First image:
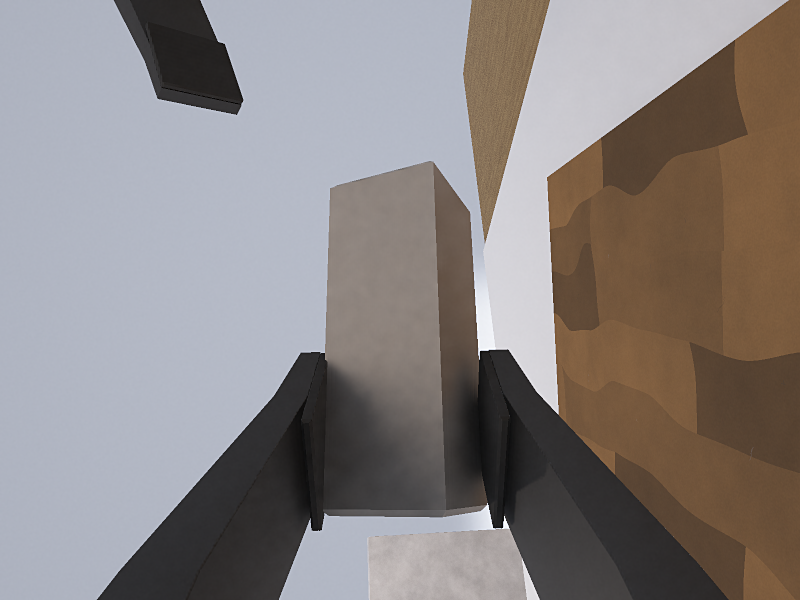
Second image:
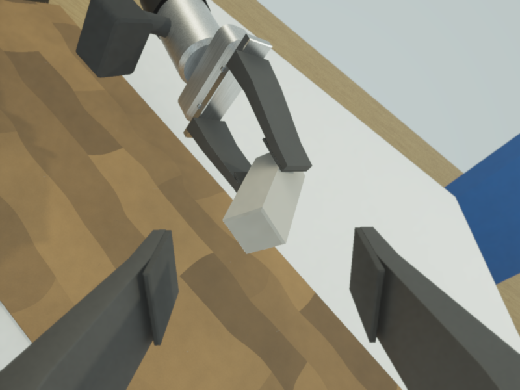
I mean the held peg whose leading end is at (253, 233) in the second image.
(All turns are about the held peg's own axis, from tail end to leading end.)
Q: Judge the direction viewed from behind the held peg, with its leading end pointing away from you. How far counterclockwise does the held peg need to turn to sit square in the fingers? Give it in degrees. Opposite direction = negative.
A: -24
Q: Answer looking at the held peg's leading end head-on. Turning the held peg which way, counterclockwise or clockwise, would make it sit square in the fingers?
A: Counterclockwise
